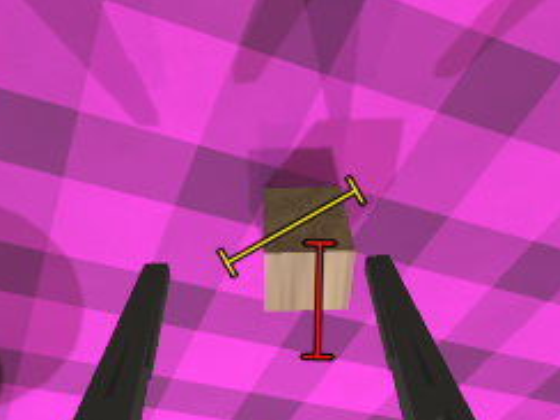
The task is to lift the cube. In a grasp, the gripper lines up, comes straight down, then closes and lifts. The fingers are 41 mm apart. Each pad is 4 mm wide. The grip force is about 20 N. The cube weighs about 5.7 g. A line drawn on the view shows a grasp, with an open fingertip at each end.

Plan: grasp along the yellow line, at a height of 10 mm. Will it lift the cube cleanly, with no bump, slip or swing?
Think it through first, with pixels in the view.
Open fingertips: (227, 262) and (355, 190)
Way in: clear.
The fingers overlap it by 11 mm from their tips.
They meet a corner or a slope.
That's too steep for friction to hold.
Answer: No
